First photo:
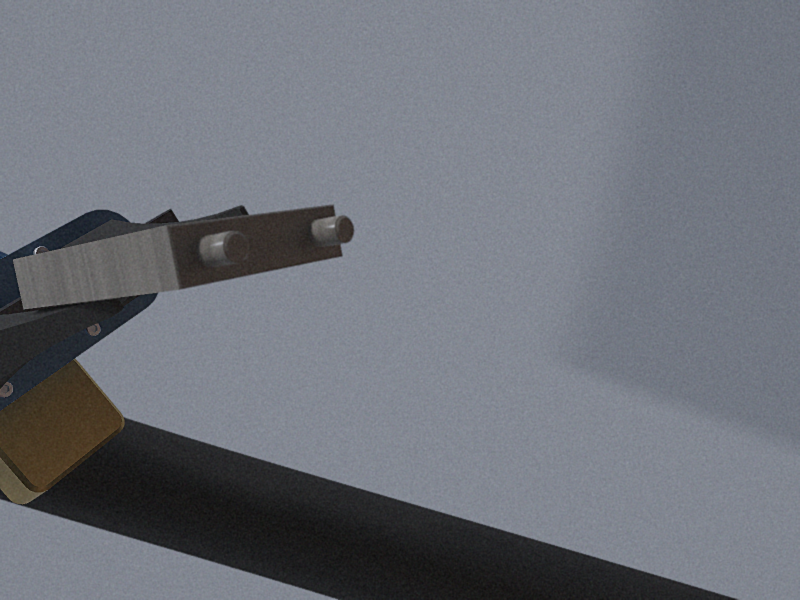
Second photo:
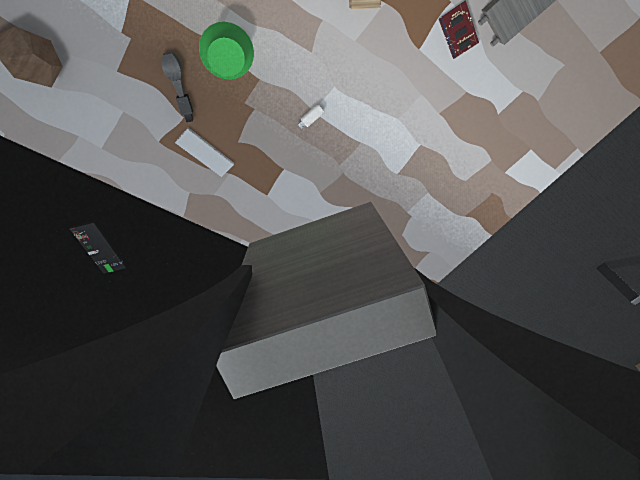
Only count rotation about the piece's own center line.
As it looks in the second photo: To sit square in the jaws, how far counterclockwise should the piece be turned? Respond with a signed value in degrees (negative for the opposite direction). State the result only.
-20
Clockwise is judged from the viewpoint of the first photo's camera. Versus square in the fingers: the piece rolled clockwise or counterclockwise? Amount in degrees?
20° clockwise
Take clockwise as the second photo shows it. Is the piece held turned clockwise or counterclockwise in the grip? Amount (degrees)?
20° counterclockwise
